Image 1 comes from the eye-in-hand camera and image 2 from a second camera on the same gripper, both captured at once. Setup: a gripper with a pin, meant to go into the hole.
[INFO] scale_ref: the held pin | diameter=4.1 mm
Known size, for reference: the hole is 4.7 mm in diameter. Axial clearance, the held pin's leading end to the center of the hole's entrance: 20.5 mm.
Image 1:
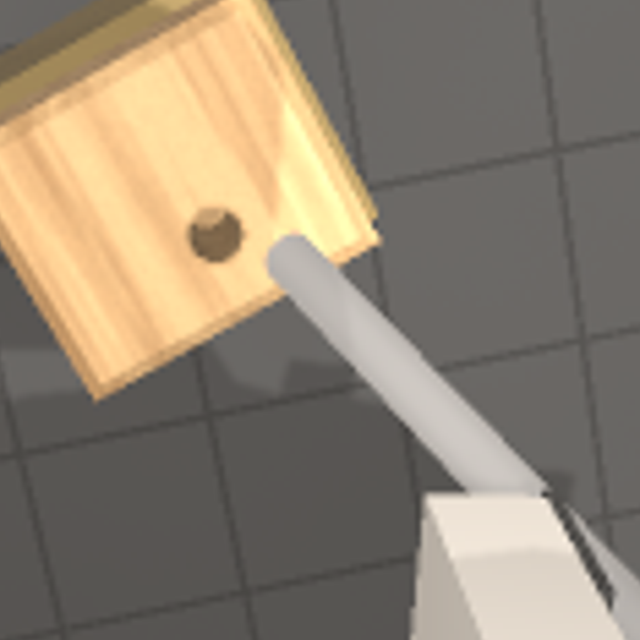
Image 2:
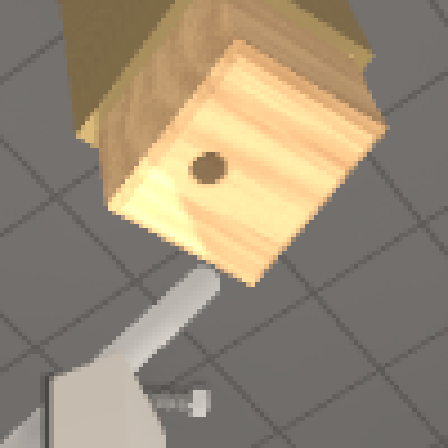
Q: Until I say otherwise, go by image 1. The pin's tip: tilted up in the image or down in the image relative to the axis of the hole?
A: up
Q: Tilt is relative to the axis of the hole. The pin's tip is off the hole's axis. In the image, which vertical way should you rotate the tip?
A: Down
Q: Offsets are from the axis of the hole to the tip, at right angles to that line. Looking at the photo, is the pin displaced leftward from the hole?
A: No
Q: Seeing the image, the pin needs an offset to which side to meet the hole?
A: The left
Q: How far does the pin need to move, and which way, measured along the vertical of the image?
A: 1.7 mm toward the bottom
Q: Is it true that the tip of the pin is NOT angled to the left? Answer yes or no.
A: no
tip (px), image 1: (288, 256)
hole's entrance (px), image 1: (216, 236)
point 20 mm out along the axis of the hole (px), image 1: (230, 278)
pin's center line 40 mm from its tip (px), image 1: (591, 578)
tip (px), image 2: (204, 281)
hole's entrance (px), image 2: (209, 170)
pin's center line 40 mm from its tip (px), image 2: (42, 432)
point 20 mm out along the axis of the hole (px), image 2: (231, 254)
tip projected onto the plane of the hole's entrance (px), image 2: (184, 194)
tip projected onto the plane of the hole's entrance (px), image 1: (266, 216)
